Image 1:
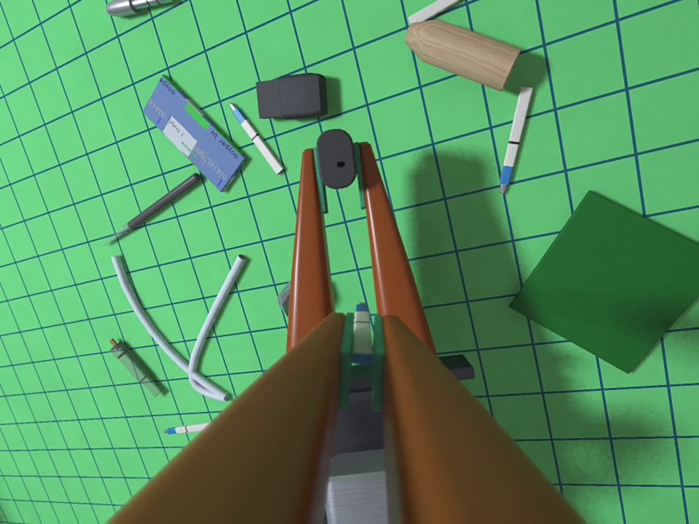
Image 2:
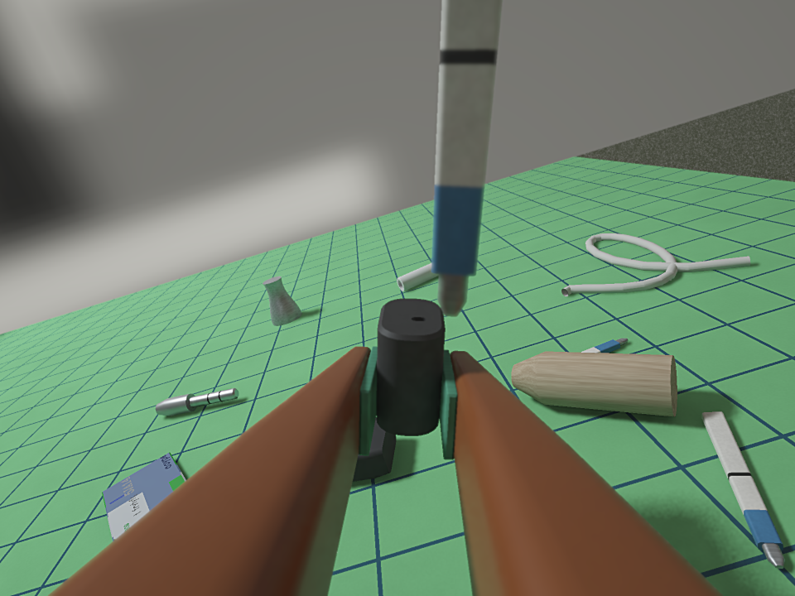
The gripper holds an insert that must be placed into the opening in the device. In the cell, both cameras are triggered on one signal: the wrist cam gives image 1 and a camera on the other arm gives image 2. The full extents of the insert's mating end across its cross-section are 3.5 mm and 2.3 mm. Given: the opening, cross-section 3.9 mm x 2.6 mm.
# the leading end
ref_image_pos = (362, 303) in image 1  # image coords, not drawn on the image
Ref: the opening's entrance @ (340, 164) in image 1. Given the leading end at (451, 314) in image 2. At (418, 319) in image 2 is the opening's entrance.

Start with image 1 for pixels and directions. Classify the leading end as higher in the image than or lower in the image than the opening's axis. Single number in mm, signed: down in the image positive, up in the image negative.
58.3
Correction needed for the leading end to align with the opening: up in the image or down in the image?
Up
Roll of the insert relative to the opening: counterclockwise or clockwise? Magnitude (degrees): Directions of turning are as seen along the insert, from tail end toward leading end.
Can't tell exactly from this view: probably between 18 degrees clockwise and 12 degrees counterclockwise. I'd look again from closer, or from another side.
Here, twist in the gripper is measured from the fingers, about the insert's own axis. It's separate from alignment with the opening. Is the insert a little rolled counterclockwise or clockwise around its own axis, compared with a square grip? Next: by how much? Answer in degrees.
Can't tell exactly from this view: probably between 24 degrees clockwise and 6 degrees counterclockwise. I'd look again from closer, or from another side.
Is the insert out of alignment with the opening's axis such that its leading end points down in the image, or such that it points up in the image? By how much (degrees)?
Down, 1 degree
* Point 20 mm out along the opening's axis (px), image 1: (338, 163)
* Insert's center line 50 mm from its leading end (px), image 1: (362, 349)
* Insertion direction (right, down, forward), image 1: [0.02, -0.20, 0.98]
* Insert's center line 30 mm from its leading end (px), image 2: (469, 42)
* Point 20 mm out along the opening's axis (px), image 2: (422, 243)
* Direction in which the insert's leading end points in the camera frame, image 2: [-0.03, 0.94, 0.34]
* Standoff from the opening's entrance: 26.0 mm
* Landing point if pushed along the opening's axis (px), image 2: (438, 482)
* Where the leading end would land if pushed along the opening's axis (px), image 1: (361, 287)
